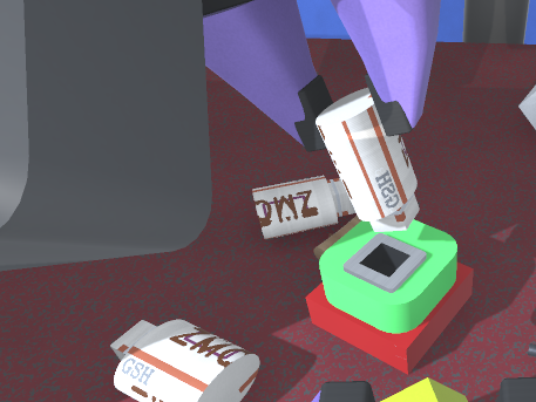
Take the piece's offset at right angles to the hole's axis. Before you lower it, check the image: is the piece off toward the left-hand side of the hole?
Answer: No

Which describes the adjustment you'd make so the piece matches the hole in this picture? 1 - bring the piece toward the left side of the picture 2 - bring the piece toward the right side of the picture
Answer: 1

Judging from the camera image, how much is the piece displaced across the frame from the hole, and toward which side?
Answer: 5.7 mm toward the right

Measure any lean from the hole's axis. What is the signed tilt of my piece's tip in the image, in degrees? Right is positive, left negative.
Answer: 15°

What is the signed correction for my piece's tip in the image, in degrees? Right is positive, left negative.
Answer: -15°

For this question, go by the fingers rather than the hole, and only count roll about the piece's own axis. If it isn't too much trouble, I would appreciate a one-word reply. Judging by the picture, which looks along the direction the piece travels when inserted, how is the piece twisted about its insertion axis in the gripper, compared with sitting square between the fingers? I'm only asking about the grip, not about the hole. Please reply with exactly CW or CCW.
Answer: CW

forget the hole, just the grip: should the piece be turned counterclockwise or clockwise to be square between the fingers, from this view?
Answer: counterclockwise

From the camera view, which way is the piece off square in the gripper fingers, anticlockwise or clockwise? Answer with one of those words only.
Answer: clockwise

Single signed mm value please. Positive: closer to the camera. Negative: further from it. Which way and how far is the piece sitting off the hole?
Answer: -7.6

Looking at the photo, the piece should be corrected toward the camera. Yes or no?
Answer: Yes

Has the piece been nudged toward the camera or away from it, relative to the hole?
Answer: Away from it

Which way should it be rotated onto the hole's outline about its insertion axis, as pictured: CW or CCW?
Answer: CW

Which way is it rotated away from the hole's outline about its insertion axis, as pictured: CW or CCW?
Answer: CCW

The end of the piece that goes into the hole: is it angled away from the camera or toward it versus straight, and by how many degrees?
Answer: Toward the camera, 10°
